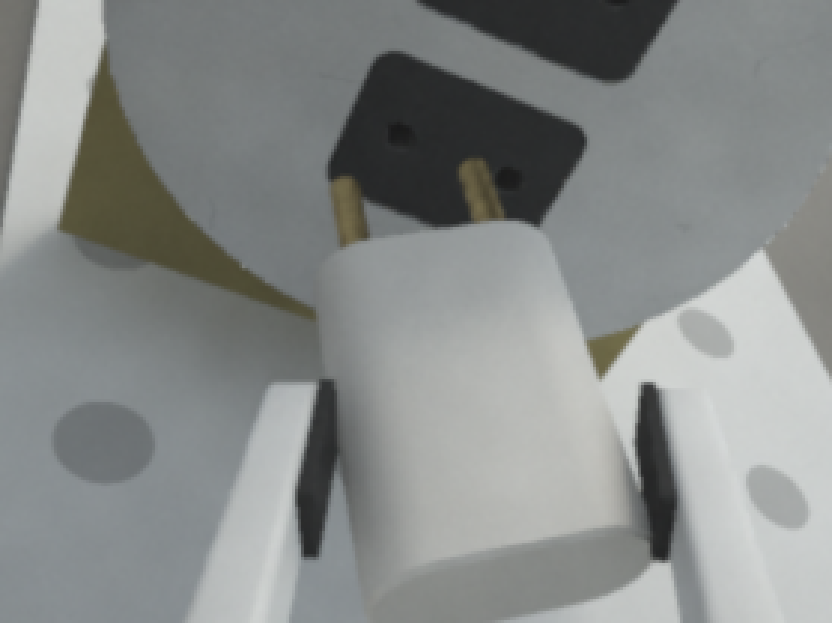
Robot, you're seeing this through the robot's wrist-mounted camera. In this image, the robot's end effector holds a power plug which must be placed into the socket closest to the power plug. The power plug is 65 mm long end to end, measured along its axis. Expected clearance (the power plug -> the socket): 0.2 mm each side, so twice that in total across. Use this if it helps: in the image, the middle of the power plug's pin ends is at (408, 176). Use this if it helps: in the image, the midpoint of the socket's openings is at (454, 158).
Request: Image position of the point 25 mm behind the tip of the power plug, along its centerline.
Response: (442, 305)
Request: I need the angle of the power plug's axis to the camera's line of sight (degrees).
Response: 44°
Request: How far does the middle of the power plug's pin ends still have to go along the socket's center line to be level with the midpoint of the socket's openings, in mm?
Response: 14.5 mm
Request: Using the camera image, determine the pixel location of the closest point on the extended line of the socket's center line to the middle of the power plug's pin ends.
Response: (446, 214)
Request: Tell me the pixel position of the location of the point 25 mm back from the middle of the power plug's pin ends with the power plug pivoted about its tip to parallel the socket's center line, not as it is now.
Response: (385, 290)
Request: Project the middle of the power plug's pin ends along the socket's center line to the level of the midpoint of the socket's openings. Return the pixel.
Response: (419, 122)
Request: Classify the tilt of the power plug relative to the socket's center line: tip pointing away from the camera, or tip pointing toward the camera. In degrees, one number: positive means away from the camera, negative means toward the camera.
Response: -5
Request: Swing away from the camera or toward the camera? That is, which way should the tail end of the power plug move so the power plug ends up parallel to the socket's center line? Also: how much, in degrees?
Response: toward, 5°
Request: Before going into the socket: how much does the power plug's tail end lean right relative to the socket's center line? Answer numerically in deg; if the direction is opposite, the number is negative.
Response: 18
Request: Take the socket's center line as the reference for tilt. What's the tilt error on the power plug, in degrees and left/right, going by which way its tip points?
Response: 18° left
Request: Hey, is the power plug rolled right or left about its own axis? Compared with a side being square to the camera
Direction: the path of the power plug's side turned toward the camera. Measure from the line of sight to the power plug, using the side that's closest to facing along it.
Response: right
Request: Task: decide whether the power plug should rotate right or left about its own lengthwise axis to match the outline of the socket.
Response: right
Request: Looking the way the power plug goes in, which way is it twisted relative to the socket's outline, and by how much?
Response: Counterclockwise, 24°
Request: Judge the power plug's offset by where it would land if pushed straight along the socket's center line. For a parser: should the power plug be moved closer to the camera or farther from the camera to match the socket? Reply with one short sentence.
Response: It should be moved farther from the camera.
